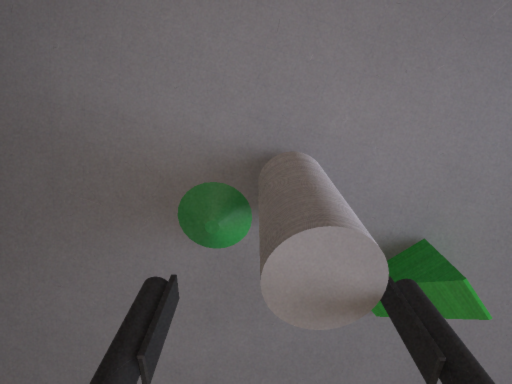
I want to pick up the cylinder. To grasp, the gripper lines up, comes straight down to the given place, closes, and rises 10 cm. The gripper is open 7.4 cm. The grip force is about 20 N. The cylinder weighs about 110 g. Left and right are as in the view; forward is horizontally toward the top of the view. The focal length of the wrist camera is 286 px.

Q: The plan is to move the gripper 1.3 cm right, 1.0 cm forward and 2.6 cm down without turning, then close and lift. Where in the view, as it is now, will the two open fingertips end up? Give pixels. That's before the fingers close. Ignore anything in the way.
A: [221, 227] and [392, 228]

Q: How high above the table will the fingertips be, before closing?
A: 5.7 cm

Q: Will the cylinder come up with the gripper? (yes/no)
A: yes
